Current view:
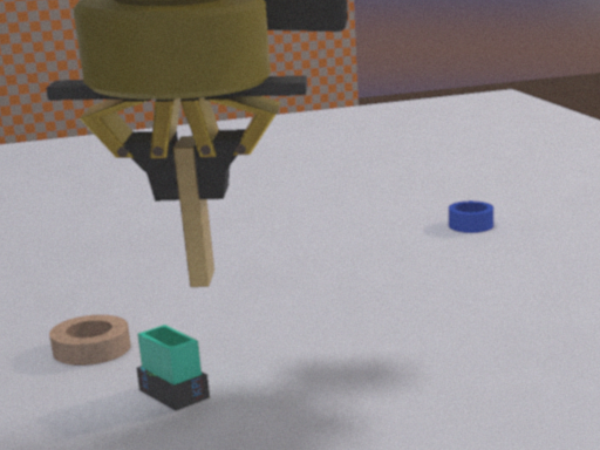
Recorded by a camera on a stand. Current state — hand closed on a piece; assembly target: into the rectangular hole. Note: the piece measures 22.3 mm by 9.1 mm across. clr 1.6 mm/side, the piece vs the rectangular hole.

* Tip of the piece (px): (202, 278)
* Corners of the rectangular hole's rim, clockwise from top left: (142, 332), (164, 326), (192, 339), (171, 347)
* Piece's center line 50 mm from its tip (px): (190, 176)

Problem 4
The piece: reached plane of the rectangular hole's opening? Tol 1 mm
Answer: No
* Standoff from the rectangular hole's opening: 38.3 mm
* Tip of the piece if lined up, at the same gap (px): (158, 264)
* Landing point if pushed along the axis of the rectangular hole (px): (210, 352)

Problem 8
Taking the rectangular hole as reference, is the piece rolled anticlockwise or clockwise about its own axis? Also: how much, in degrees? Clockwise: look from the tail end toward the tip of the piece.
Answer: Clockwise, 41.7°

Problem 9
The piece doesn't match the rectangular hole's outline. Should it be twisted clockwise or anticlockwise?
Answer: anticlockwise

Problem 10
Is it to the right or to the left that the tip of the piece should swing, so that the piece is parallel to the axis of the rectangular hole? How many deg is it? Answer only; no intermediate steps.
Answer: Left, 0.5°

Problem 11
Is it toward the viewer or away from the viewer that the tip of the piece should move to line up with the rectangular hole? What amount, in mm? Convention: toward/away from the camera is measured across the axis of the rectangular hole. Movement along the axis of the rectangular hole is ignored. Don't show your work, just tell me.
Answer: Away, 25.6 mm
